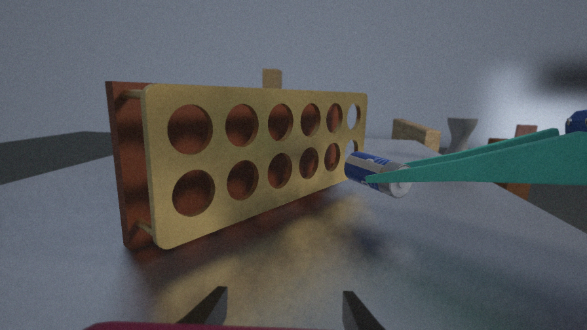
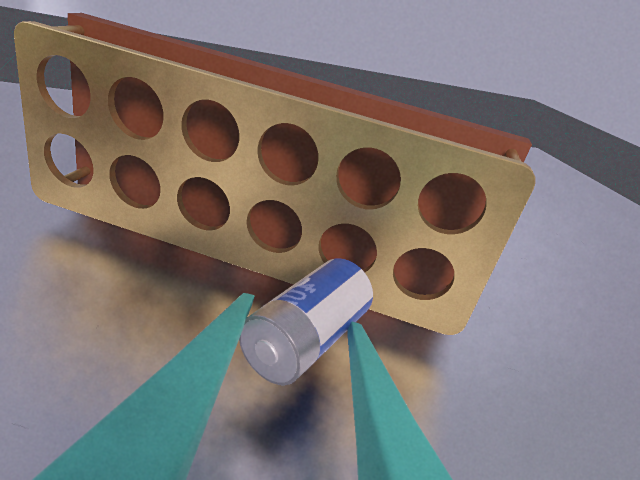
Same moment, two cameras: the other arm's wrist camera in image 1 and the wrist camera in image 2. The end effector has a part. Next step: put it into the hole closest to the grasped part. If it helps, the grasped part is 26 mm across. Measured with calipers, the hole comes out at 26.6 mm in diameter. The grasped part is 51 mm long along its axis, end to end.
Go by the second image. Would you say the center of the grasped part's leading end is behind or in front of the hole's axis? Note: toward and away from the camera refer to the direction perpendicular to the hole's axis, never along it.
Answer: behind
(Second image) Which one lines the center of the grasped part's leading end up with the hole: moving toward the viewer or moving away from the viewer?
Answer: toward
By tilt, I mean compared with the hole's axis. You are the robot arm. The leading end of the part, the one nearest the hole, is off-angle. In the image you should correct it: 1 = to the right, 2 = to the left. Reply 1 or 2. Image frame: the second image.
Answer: 2
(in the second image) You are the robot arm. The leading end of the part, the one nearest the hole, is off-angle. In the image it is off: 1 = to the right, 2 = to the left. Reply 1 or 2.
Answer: 1
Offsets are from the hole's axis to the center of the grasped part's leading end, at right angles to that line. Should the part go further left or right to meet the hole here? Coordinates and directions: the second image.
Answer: left
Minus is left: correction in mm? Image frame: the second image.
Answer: -4.8 mm
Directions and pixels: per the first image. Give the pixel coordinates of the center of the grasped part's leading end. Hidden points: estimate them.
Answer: (355, 165)
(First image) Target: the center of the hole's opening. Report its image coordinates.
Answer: (332, 157)
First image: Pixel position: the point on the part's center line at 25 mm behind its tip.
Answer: (376, 173)
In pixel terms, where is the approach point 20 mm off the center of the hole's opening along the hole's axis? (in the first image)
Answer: (352, 160)
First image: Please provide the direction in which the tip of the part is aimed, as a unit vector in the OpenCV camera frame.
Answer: [-0.50, -0.23, 0.84]
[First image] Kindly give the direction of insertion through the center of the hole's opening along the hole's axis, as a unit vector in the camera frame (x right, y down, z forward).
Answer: [-0.76, -0.16, 0.63]
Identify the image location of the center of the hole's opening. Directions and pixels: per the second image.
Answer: (347, 250)
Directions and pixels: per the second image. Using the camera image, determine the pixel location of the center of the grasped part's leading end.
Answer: (345, 287)
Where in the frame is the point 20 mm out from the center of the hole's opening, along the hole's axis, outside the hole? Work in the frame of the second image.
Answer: (338, 273)
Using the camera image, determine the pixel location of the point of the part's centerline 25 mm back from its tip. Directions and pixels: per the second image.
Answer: (310, 315)
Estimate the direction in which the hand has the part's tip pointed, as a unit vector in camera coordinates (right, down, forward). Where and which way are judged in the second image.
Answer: [0.54, -0.34, 0.77]
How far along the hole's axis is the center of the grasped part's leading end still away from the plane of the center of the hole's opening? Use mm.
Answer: 20.9 mm
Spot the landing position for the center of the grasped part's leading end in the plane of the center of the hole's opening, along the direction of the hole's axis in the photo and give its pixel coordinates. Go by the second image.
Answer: (354, 262)
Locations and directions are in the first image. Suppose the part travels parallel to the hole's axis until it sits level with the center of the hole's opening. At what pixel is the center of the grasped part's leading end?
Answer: (334, 161)
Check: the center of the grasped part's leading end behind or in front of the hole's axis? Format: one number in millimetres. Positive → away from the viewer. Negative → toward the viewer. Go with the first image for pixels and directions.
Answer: 5.5
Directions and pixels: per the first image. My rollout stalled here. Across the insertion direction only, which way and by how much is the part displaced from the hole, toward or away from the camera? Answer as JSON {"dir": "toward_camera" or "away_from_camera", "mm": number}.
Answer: {"dir": "away_from_camera", "mm": 5.5}
